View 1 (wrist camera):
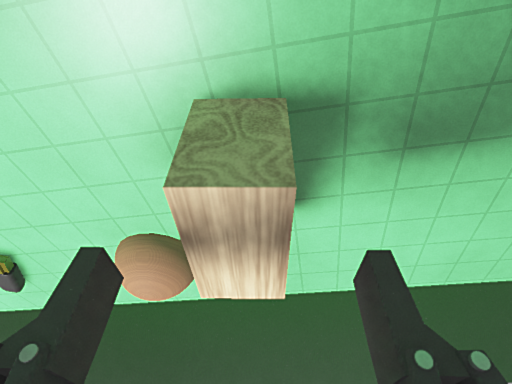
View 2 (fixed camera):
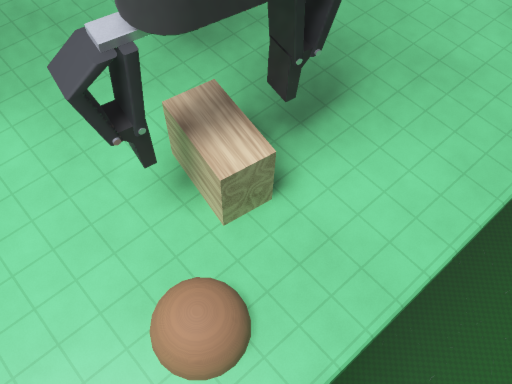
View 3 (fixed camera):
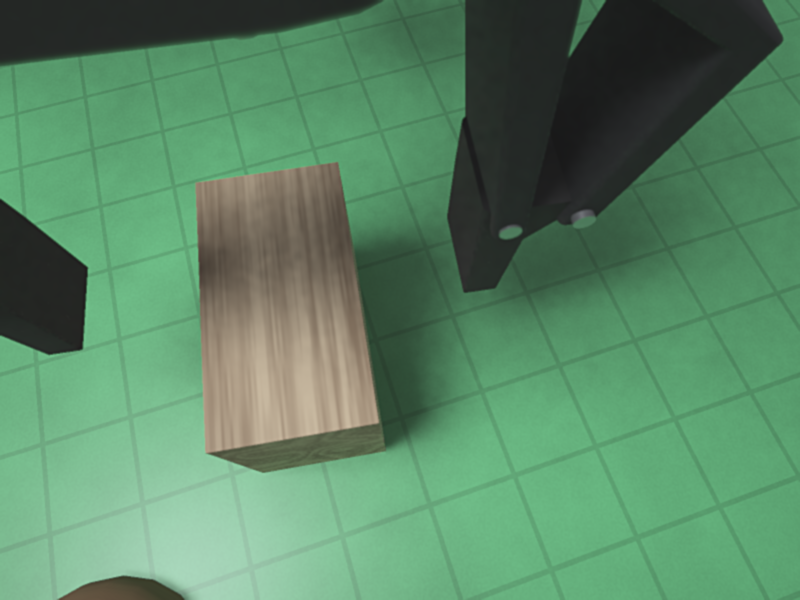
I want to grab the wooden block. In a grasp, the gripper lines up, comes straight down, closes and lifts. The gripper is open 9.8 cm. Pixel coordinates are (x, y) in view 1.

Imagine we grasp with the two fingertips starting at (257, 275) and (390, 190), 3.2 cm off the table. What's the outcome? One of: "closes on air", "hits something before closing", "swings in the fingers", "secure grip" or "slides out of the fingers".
slides out of the fingers
